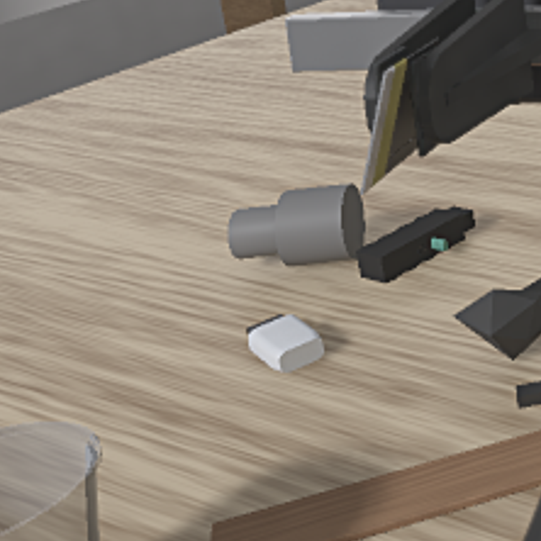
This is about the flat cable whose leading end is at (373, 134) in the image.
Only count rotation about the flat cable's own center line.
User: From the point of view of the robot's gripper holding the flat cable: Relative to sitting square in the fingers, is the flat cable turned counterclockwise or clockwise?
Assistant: Counterclockwise

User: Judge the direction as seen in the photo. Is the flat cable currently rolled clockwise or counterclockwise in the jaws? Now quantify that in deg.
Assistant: 18 degrees clockwise

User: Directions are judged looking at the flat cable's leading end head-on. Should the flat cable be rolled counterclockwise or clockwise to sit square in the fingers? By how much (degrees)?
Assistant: 18 degrees counterclockwise

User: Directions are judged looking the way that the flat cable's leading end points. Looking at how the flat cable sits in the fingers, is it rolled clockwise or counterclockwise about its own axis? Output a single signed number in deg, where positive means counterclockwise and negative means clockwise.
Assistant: 18
